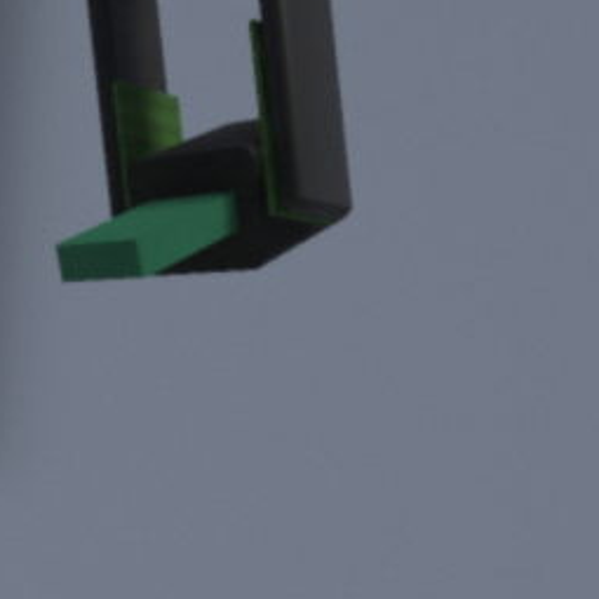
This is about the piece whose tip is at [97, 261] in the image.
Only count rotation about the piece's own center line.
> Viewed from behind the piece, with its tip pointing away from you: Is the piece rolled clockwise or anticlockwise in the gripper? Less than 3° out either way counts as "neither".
Anticlockwise
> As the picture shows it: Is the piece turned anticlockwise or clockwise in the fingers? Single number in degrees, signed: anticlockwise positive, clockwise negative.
-9.9
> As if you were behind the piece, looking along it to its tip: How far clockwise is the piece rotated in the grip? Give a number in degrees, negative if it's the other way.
-9.9
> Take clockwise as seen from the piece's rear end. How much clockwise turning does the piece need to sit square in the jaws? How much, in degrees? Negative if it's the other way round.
9.9
